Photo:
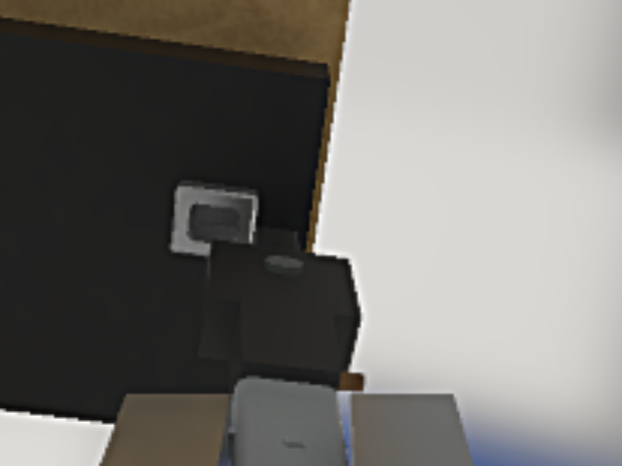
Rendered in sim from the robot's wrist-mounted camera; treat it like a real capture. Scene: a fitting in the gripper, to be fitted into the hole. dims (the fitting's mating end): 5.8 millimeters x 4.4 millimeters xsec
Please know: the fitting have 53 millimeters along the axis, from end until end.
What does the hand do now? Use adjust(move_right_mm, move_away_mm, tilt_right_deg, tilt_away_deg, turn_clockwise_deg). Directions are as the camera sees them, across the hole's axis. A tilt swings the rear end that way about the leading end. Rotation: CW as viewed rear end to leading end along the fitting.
adjust(-8.2, -0.5, -6, -9, -2)
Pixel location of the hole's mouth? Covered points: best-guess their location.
(213, 224)
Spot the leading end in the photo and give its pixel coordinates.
(273, 242)
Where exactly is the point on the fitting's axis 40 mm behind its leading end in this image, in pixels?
(287, 434)
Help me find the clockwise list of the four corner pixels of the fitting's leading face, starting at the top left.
(254, 224), (298, 231), (292, 260), (248, 254)
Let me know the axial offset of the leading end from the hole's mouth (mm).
0.7 mm
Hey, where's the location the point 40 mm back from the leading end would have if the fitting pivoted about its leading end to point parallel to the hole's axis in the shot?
(260, 366)
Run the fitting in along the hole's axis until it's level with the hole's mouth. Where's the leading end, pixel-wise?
(273, 241)
